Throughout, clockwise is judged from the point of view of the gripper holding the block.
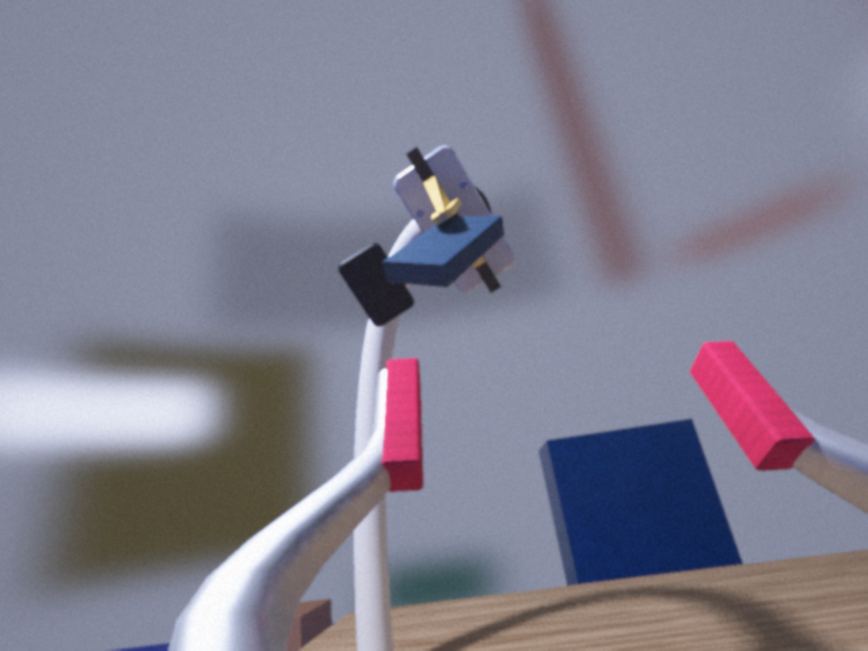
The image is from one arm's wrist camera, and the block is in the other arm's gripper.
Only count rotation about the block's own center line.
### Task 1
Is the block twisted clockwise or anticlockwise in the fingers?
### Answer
Anticlockwise
